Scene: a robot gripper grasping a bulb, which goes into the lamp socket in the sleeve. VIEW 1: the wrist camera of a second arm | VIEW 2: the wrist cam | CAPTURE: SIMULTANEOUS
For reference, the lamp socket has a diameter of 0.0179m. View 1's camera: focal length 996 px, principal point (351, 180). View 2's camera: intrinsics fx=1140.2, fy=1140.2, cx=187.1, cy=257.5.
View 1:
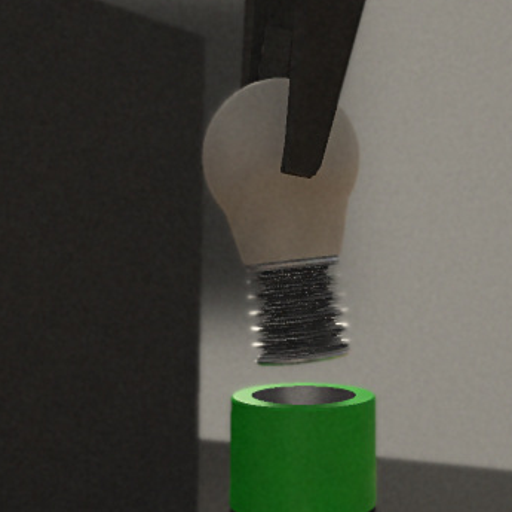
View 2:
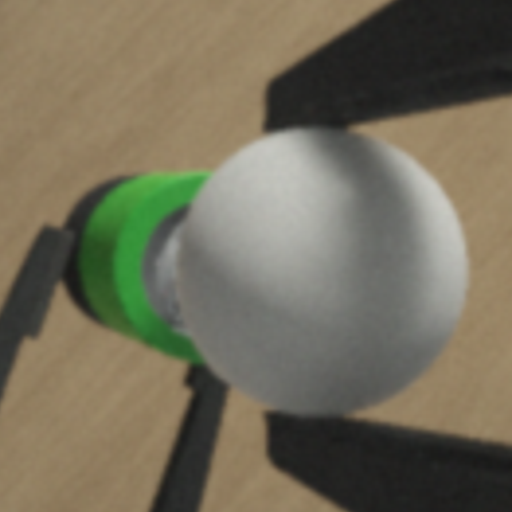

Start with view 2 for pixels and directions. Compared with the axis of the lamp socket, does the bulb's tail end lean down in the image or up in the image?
up
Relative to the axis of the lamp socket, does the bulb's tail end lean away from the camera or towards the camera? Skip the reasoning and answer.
towards
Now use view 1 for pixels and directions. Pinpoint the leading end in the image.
(303, 359)
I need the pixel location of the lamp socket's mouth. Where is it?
(303, 394)
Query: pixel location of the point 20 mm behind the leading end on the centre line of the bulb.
(290, 242)
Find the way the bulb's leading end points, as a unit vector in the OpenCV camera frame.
[0.11, 0.99, -0.07]
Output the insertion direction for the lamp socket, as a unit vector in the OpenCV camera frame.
[-0.01, 1.00, -0.03]
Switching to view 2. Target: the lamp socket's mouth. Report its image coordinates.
(207, 268)
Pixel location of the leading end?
(222, 273)
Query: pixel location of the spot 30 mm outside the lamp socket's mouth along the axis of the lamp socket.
(305, 287)
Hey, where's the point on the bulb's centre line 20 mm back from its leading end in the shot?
(271, 272)
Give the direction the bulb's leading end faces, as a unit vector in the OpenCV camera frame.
[-0.23, 0.02, 0.97]
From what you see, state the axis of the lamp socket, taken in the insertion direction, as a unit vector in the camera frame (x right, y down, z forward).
[-0.33, -0.06, 0.94]
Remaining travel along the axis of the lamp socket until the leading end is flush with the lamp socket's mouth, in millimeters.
6 mm
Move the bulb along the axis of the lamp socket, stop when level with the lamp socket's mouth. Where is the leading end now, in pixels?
(206, 270)
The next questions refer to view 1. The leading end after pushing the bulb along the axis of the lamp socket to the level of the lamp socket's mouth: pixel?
(303, 394)
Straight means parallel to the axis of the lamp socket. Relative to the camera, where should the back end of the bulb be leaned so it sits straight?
Toward the camera
